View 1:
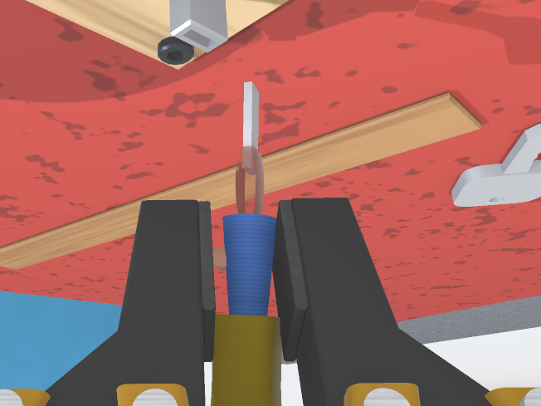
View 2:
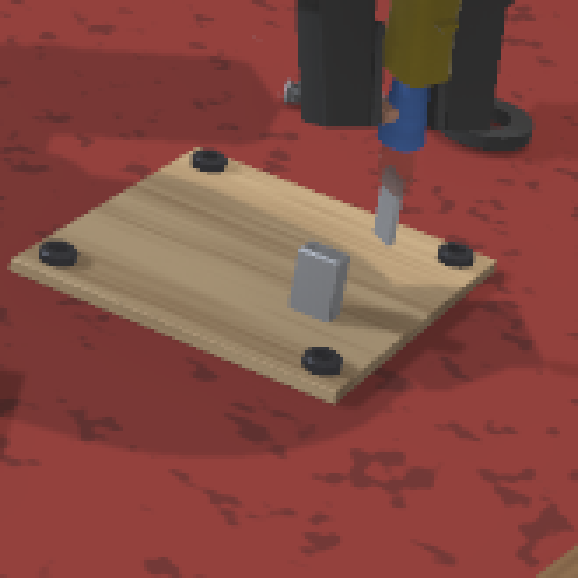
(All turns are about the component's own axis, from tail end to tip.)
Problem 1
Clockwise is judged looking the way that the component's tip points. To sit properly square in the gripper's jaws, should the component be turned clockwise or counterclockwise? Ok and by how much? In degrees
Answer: 18.3° clockwise
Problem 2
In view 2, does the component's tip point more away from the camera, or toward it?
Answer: Away
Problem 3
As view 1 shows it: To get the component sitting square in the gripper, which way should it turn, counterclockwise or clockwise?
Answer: Clockwise
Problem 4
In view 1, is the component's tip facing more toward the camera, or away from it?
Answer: Away
